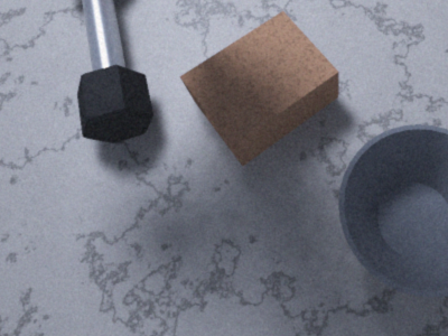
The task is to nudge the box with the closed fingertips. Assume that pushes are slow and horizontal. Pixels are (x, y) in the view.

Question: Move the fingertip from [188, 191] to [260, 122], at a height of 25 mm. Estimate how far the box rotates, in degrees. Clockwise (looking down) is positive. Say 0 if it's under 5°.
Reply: -14
